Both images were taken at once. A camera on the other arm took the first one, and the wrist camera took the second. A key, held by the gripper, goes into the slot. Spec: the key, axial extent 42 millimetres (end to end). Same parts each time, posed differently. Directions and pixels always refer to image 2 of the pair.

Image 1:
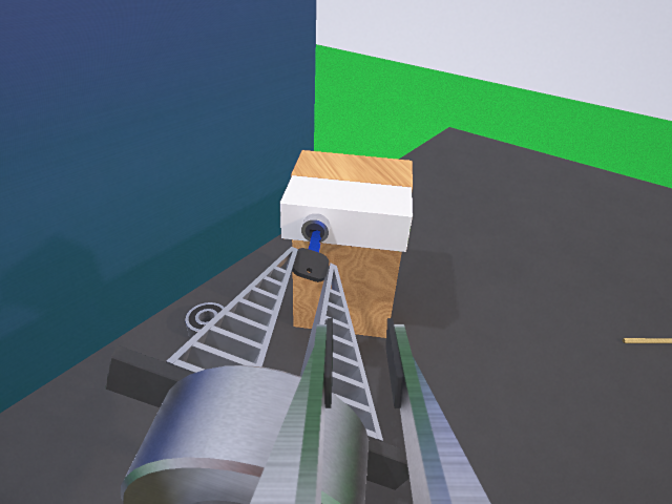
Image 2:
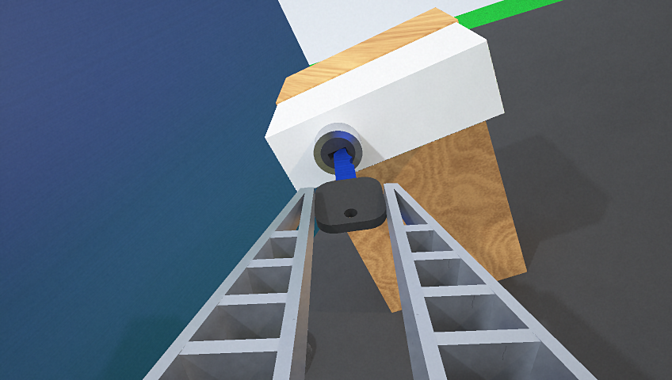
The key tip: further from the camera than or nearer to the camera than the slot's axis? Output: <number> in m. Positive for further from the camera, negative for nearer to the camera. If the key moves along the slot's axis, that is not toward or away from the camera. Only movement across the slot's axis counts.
-0.0012

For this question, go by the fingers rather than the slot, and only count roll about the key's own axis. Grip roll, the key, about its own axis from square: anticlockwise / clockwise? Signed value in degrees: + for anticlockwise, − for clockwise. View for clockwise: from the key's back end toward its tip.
4

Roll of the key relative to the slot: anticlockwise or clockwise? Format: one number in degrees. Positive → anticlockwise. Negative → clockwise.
-17

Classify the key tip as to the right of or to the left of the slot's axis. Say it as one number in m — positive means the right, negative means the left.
0.0019

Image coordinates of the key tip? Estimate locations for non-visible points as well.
(343, 151)

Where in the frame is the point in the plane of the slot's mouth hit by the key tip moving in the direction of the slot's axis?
(343, 150)

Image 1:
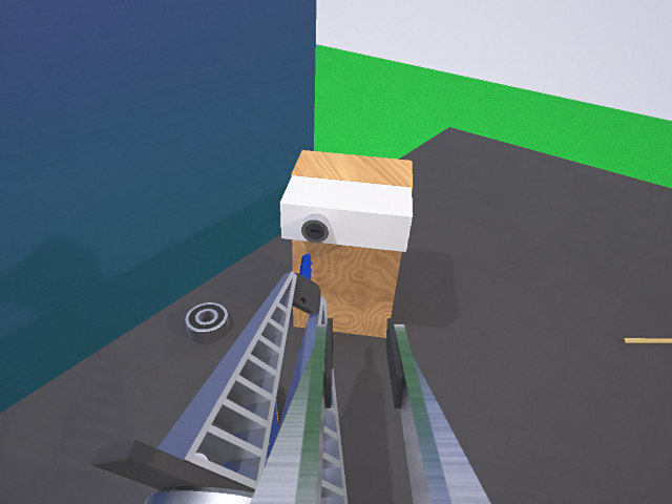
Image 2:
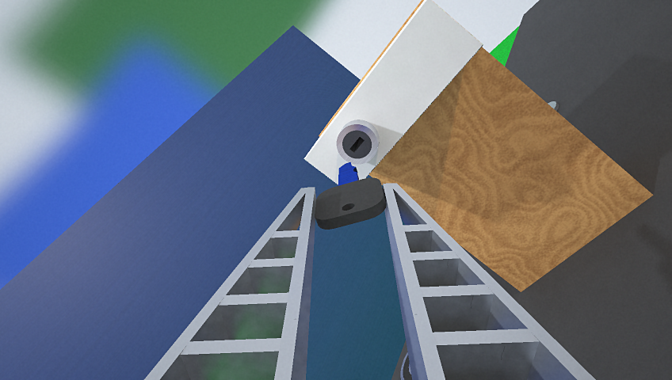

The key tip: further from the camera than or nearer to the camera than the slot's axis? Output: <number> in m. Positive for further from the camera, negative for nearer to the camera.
-0.0001

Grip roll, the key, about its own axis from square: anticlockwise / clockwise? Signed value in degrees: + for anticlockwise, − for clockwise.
14

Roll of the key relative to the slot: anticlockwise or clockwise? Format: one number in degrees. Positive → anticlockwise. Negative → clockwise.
-36

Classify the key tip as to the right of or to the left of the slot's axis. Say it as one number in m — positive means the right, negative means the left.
0.0000

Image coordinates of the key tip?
(348, 165)

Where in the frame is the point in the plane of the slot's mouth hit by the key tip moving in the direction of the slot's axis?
(357, 144)

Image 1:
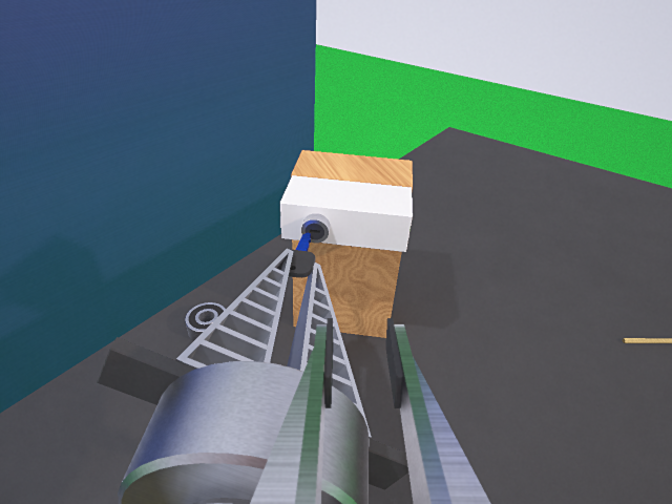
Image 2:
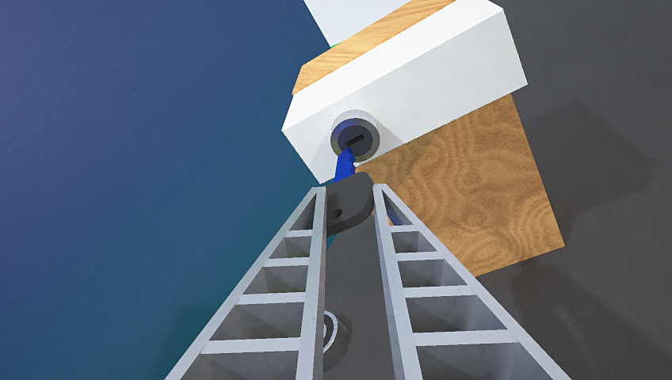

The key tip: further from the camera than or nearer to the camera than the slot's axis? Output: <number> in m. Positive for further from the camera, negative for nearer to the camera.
0.0032

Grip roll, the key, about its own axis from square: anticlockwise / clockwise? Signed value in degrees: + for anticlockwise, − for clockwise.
30

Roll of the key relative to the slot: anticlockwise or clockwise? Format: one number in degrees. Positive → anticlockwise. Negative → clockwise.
2

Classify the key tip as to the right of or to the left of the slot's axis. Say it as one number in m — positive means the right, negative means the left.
-0.0025

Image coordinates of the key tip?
(348, 150)

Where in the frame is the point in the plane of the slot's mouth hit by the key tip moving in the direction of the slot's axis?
(348, 148)
